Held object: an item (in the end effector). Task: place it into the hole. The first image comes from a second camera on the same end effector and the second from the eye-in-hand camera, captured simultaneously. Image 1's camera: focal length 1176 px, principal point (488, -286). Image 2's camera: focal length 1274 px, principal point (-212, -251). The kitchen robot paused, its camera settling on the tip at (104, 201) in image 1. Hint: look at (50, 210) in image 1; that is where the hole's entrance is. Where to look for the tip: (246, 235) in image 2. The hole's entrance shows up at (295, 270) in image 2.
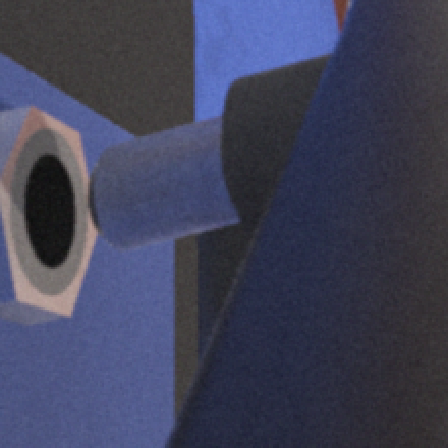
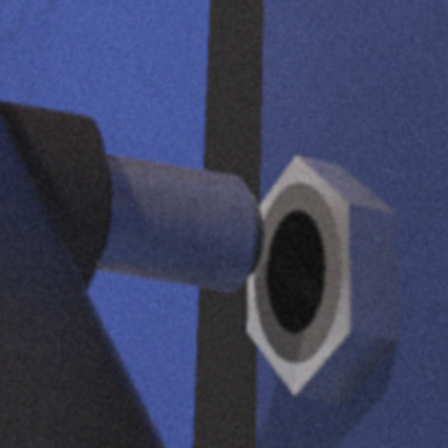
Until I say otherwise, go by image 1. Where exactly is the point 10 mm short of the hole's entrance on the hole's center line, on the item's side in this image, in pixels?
(161, 186)
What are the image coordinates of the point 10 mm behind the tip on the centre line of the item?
(211, 172)
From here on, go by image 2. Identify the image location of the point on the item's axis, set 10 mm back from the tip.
(125, 215)
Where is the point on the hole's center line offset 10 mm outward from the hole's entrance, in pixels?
(175, 244)
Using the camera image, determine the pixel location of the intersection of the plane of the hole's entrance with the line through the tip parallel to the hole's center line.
(293, 245)
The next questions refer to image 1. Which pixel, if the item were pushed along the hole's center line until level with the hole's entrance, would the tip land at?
(61, 210)
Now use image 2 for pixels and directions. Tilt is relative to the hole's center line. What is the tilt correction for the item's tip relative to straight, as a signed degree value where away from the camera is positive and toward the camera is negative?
+2°
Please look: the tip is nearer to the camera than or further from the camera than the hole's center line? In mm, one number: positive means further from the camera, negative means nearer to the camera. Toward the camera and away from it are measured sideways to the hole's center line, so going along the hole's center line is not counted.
1
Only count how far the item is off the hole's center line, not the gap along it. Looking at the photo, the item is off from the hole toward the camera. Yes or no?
No
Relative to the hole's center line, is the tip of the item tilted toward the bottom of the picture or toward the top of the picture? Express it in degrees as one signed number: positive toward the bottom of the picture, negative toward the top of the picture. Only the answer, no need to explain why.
-2
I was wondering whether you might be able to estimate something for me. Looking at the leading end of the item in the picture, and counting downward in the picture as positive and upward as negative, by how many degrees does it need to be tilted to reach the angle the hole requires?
+2°
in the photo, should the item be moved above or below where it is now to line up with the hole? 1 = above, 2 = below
2
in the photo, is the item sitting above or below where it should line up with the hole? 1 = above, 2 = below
1
